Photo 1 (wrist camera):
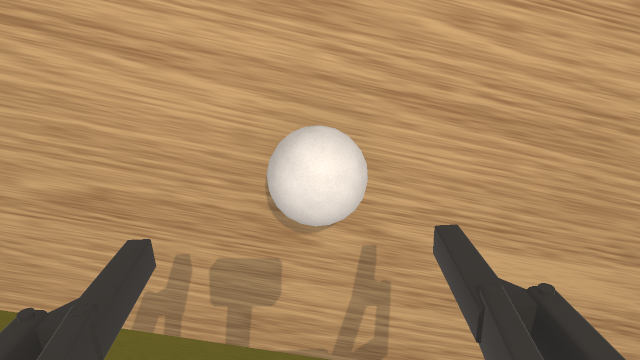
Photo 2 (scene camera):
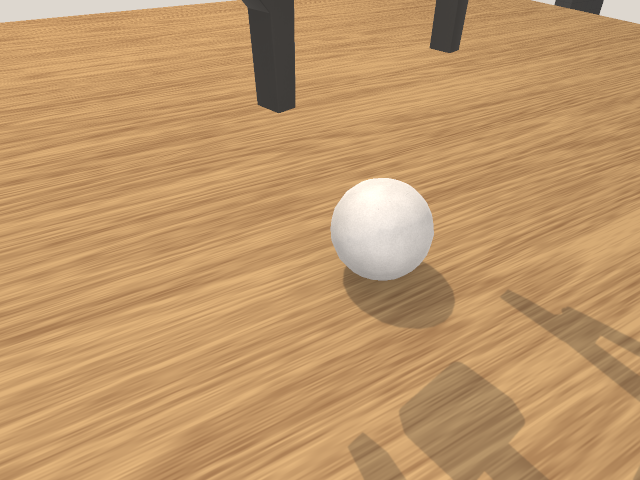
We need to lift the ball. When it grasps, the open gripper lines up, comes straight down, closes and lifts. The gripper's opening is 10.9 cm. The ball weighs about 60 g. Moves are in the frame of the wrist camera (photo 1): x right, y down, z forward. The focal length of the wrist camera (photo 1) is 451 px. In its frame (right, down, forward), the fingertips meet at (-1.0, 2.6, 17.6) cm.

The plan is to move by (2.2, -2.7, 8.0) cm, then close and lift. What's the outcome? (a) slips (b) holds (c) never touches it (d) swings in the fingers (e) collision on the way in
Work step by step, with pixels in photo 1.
Open fingertips: (245, 182) and (437, 173)
Their height above the table: 3.4 cm
Way in: clear.
The fingers overlap it by 2.4 cm from their tips.
Width at the pads: 5.5 cm
Once gripped, the pads press on it about 10° from head-on.
Weight: about 60 g
Center of mass: (317, 176), 0.1 cm horizontally from the middle of where it's gripped
The pads can hold that.
Answer: b
